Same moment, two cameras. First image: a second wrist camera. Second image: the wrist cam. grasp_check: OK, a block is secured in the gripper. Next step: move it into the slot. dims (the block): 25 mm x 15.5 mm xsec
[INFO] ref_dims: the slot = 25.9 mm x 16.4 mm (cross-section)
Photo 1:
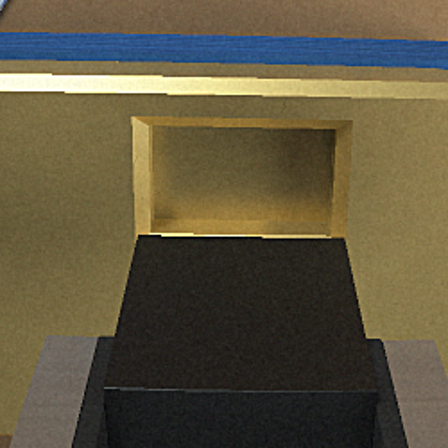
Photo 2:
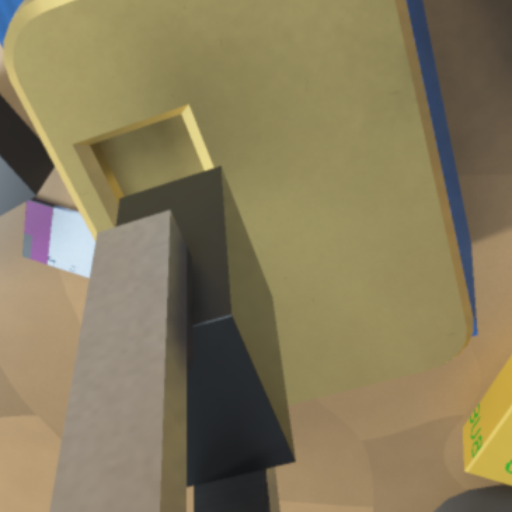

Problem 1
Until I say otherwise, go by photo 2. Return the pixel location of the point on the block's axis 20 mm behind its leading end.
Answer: (201, 338)

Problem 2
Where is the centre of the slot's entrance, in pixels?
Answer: (163, 199)

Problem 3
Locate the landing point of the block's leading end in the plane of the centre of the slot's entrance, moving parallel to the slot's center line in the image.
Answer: (198, 187)

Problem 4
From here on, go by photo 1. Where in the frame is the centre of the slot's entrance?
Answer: (241, 188)

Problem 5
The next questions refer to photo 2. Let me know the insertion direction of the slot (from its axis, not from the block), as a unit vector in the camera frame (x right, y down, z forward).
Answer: [0.01, -0.57, 0.82]

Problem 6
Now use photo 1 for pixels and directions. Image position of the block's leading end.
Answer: (240, 292)

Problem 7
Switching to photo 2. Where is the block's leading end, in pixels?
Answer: (199, 249)

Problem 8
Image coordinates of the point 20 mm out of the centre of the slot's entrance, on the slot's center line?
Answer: (159, 268)

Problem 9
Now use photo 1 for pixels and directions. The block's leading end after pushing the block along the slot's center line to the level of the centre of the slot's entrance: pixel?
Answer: (241, 229)

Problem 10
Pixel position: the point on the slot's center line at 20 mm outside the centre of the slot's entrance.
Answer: (240, 253)

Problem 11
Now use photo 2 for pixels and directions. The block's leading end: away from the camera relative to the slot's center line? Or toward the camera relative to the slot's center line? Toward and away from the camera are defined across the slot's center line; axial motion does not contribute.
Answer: toward

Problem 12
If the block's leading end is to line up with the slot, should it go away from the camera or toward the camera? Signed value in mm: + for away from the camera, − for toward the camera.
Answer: 2.4

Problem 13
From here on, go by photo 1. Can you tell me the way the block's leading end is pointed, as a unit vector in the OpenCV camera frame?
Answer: [-0.08, -0.32, 0.94]
